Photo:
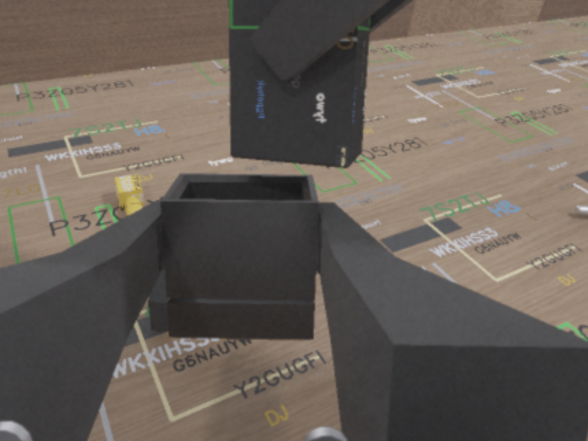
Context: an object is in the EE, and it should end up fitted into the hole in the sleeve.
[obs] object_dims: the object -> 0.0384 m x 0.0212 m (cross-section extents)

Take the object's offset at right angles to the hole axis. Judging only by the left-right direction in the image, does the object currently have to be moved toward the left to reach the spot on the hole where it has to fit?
Yes

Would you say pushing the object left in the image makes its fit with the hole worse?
No
